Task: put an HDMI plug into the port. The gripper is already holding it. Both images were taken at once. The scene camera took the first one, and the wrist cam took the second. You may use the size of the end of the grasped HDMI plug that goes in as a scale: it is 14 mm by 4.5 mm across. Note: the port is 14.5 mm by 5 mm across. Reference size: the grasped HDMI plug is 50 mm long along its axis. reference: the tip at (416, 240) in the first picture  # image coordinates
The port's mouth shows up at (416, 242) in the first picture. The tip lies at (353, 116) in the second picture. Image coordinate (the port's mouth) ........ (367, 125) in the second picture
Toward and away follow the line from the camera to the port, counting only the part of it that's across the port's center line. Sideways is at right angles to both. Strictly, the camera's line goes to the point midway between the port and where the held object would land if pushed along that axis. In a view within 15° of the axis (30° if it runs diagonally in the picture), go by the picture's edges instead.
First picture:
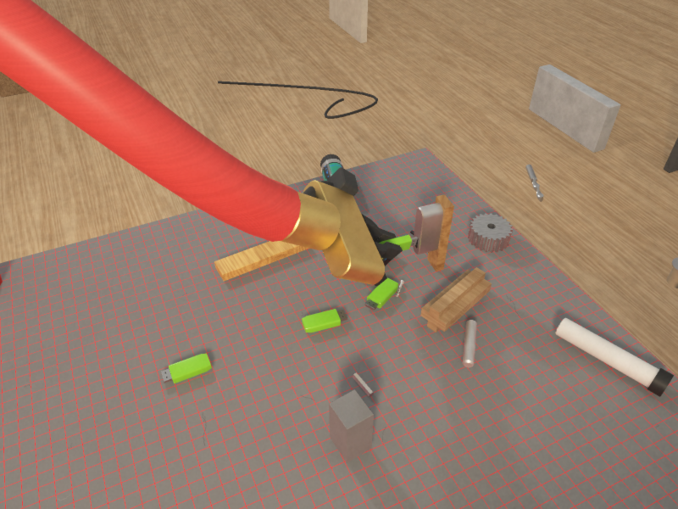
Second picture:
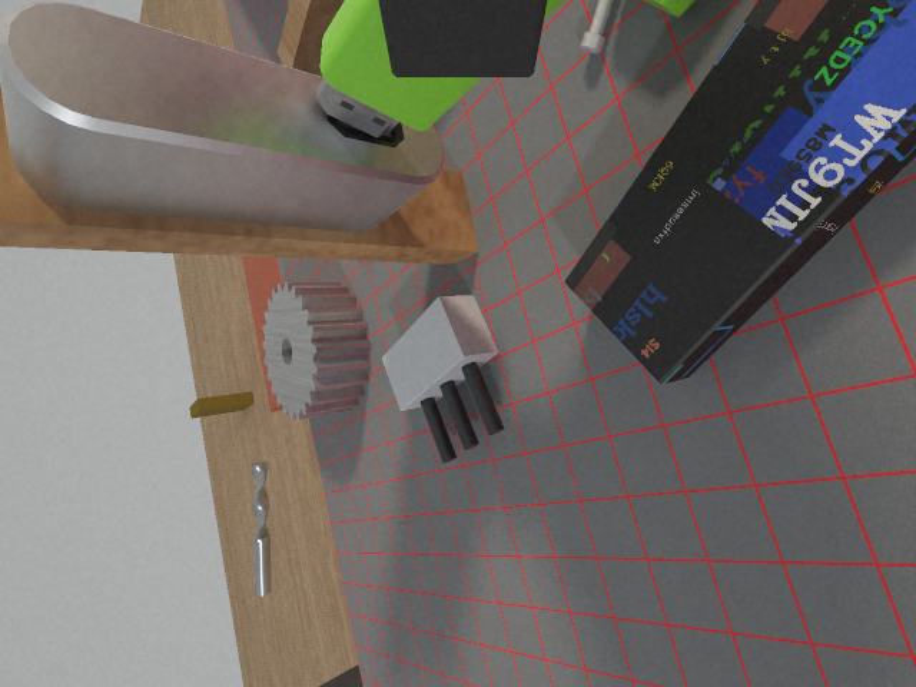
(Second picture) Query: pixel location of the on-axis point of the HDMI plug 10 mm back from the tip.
(380, 82)
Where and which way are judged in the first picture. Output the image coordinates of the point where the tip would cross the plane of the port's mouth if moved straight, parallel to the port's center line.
(416, 240)
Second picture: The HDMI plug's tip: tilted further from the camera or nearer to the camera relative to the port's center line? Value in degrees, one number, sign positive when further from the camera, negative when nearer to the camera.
0
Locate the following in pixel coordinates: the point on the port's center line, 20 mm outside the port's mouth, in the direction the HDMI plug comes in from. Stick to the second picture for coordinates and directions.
(428, 56)
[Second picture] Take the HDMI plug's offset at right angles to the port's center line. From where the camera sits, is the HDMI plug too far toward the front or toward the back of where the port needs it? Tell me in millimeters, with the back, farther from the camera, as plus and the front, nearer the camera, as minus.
-2 mm
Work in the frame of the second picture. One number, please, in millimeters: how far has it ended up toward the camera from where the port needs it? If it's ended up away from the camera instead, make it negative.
+2 mm
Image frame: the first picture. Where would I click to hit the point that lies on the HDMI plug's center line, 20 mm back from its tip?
(400, 244)
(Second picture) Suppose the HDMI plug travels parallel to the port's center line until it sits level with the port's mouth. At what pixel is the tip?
(350, 119)
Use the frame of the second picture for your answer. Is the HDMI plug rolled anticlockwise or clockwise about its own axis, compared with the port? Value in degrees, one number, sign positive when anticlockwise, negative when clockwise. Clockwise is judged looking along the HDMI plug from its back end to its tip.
-14
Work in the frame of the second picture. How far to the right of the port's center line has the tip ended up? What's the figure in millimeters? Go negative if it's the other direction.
-3
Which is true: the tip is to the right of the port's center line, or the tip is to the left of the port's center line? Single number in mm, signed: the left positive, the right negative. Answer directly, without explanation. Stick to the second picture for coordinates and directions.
3
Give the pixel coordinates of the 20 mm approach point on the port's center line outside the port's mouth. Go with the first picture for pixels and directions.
(401, 245)
